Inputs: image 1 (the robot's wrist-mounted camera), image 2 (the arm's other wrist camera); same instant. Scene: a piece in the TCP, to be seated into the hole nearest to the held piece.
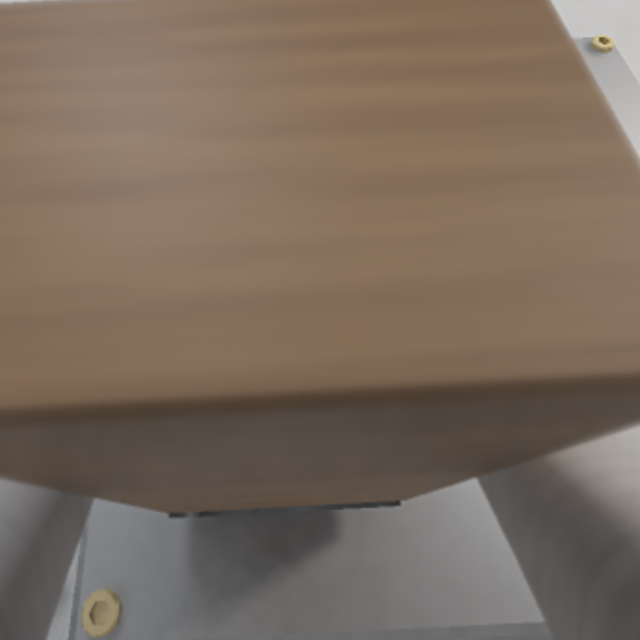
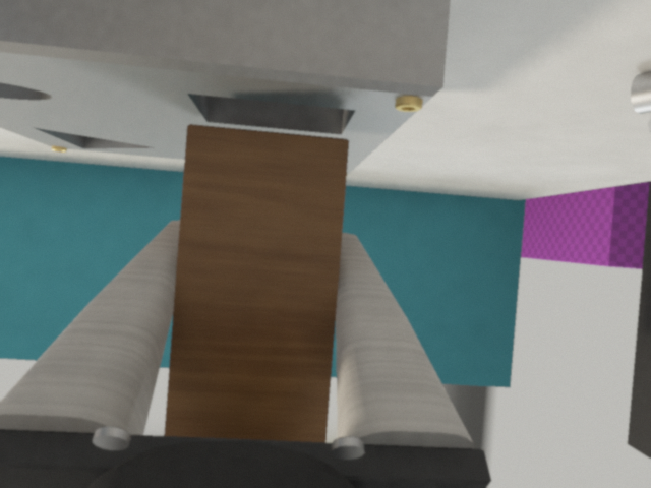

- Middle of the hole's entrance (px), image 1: [279, 421]
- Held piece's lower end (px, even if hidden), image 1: [280, 415]
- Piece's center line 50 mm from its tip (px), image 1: [274, 310]
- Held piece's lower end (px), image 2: [271, 142]
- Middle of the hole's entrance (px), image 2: [273, 116]
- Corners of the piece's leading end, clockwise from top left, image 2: [190, 124], [346, 138], [335, 156], [208, 145]
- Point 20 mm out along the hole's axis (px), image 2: [268, 192]
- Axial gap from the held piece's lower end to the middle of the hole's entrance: 6.8 mm
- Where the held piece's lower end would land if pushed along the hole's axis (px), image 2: [273, 116]
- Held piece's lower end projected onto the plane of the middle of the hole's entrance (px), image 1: [280, 423]
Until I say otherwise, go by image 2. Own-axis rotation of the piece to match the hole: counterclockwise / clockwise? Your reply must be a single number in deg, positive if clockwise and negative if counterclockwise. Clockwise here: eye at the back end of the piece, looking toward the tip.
0
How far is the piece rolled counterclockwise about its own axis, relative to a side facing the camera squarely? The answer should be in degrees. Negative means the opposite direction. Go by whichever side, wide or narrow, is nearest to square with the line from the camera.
2
